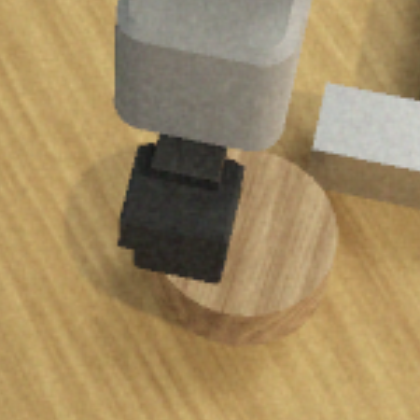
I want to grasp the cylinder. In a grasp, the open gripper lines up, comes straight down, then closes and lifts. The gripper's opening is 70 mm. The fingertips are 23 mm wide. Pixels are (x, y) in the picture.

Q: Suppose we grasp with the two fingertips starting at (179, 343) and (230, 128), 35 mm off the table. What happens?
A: The fingers miss it, and close on air.
